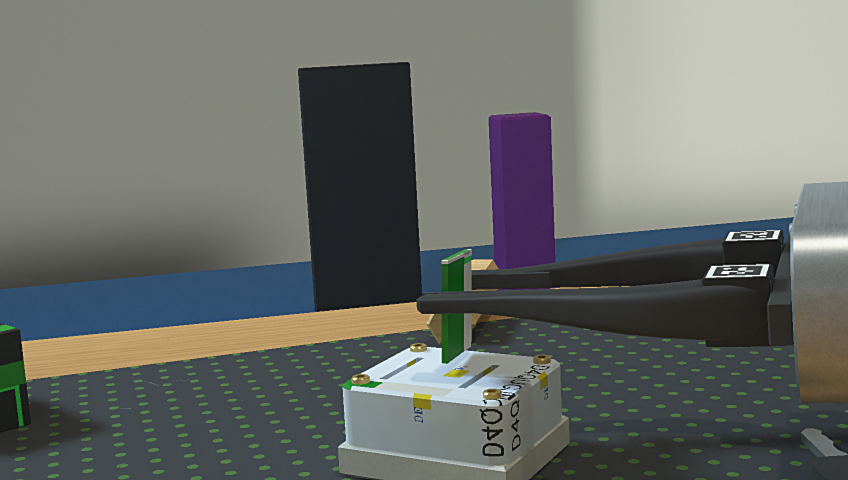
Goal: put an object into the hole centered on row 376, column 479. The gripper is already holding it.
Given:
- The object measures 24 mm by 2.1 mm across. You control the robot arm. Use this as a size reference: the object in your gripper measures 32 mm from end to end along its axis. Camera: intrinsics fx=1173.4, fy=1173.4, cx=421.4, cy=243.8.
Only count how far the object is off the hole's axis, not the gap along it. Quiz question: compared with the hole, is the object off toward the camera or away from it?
Away from it

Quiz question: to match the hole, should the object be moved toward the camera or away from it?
Toward it

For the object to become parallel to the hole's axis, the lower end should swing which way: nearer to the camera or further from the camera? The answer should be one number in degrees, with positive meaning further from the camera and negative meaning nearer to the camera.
2

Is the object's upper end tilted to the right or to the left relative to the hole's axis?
right

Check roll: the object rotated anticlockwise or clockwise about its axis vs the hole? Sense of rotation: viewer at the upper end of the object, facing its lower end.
anticlockwise

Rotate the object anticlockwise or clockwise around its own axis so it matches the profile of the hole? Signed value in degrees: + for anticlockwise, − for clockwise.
-9

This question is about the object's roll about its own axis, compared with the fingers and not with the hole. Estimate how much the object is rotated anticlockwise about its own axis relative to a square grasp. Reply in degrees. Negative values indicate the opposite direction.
0

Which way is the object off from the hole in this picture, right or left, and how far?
Left, 6.8 mm
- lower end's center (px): [456, 354]
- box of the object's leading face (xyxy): [441, 346, 471, 364]
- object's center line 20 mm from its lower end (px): [456, 292]
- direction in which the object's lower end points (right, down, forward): [0.00, 0.99, 0.14]
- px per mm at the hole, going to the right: 3.3
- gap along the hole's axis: 2.8 mm
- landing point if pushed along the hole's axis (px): [457, 363]
